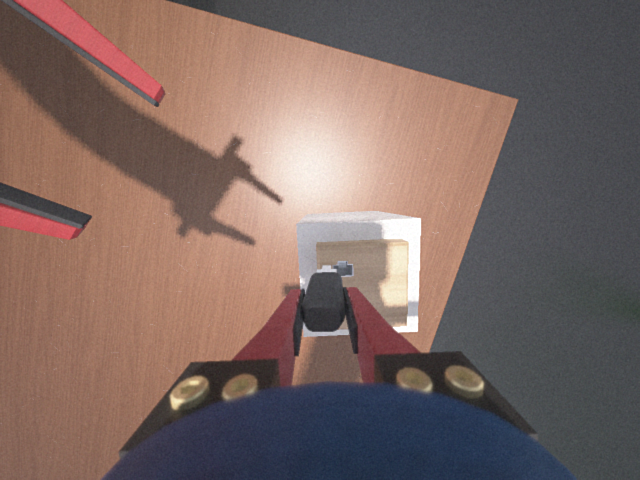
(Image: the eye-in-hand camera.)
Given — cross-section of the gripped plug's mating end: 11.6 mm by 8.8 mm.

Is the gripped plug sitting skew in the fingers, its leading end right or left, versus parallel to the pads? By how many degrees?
Right, 3°
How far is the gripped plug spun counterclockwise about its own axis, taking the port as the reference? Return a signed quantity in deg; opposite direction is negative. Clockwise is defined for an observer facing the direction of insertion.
-1
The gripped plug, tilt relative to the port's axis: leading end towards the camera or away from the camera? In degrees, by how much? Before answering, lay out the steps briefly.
Leading end at (327, 274)
50 mm back along its center line: (322, 315)
If it were straight, that would be at (330, 316)
The difference has a component of 1.5 px towards the camera
At about 2.43 px/mm, that's 1.5 / 2.43 = 0.6 mm
Its rear end leans asin(0.6 / 50) = 1° that way, so its leading end points away from the camera
Answer: Away, 1°
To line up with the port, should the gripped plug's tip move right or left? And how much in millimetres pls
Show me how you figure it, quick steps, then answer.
Leading end at (327, 274), port at (343, 270)
Gap along the axis ≈ 7.2 mm
Pushed straight in, it lands at (326, 270)
Its miss has a component of 15.9 px left
Scale that way ≈ 1.58 px/mm
Offset = 15.9 / 1.58 = 10.1 mm
Answer: Right, 10.1 mm
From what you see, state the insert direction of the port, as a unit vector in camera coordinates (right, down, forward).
[-0.01, -0.17, 0.99]
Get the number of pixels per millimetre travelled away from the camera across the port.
1.5
